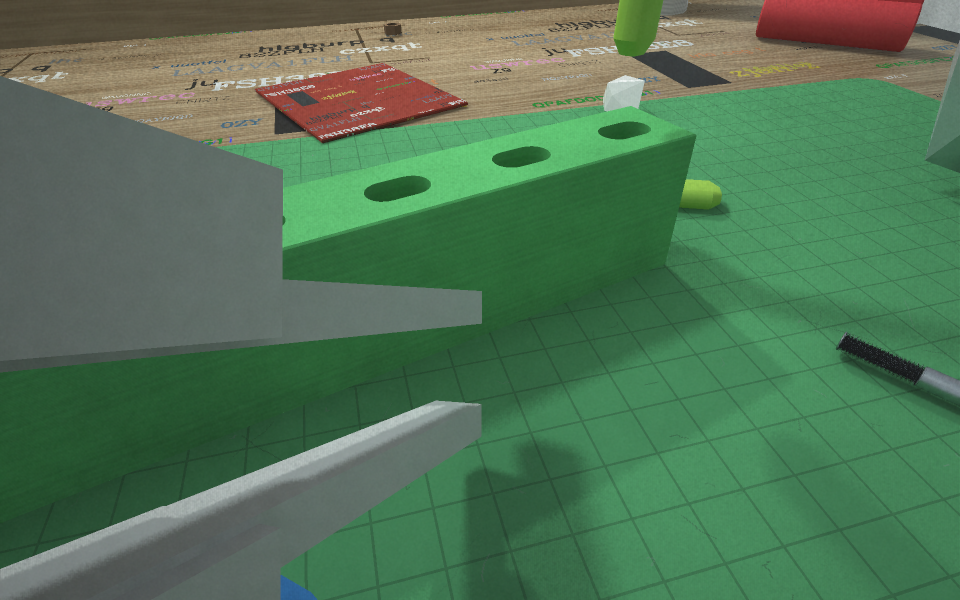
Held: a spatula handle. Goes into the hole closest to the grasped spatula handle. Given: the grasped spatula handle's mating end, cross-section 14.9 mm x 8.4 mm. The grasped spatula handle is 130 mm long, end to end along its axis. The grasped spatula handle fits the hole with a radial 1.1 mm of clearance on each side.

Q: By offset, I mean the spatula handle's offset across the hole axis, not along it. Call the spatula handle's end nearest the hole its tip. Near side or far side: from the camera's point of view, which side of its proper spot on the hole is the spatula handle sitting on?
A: Far side
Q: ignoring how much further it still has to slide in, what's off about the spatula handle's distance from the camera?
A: it's too far
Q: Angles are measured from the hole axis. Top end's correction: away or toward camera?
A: toward
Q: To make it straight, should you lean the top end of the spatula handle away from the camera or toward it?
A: toward
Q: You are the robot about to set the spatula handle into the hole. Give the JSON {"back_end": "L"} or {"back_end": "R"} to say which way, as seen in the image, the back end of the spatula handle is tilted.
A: {"back_end": "R"}
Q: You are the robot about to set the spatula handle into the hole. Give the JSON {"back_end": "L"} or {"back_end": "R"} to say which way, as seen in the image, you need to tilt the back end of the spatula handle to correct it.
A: {"back_end": "L"}
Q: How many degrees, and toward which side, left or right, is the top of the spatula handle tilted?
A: 2.1 degrees, right
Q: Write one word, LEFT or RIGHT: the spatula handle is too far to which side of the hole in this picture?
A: LEFT
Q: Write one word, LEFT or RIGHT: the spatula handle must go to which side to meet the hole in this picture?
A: RIGHT
